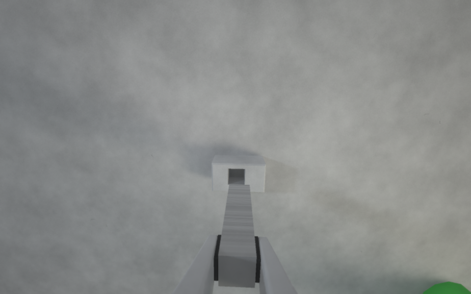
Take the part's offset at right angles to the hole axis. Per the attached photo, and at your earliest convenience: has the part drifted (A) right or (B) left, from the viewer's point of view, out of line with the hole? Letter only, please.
A
